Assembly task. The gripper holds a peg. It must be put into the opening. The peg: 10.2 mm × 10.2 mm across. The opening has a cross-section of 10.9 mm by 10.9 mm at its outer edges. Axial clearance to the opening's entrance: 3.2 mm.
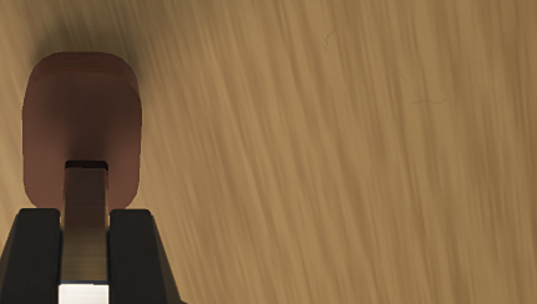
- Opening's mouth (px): (86, 179)
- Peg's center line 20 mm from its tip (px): (84, 232)
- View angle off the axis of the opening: 29°
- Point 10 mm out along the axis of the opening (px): (85, 201)
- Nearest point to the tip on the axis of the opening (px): (86, 186)
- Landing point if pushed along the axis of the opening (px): (85, 178)
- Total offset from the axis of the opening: 0.3 mm
